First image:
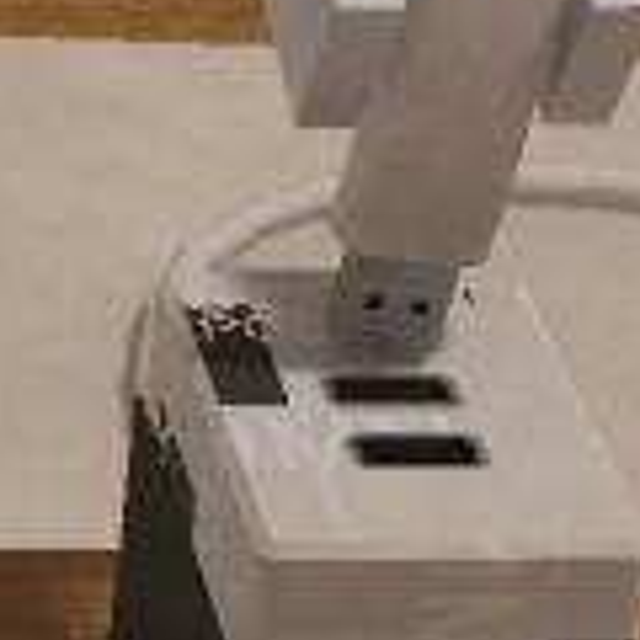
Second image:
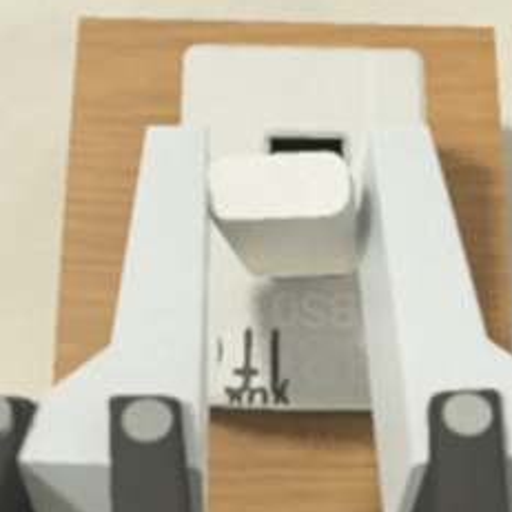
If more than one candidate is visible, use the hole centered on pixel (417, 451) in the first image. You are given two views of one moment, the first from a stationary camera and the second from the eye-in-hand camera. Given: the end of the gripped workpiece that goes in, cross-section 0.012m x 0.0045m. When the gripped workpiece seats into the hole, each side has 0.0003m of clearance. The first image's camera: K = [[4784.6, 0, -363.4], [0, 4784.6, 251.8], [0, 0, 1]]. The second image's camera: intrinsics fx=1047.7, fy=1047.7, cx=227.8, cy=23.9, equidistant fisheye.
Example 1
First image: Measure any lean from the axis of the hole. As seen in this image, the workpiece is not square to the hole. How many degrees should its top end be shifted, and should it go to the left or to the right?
8 degrees, to the left
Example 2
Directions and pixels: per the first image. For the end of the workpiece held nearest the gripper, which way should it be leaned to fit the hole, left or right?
left
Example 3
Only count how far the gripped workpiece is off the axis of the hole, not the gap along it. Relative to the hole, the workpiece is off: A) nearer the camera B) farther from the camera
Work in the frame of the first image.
B
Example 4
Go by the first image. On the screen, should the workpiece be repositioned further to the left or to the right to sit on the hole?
It should be repositioned further to the right.
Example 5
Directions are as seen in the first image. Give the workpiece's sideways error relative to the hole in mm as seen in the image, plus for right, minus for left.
-5.6 mm
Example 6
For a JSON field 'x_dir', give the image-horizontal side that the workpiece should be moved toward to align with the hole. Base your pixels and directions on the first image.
right
